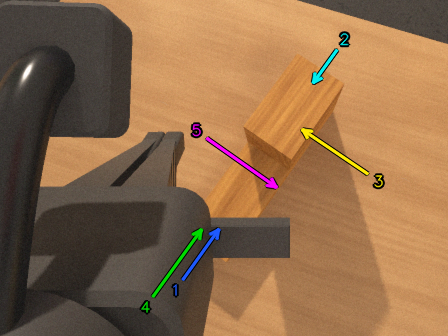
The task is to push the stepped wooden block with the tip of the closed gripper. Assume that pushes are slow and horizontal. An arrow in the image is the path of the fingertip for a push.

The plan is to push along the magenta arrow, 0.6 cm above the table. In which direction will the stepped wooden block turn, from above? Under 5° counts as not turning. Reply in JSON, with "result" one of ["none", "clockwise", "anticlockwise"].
{"result": "anticlockwise"}

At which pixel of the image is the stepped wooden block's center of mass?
[278, 140]
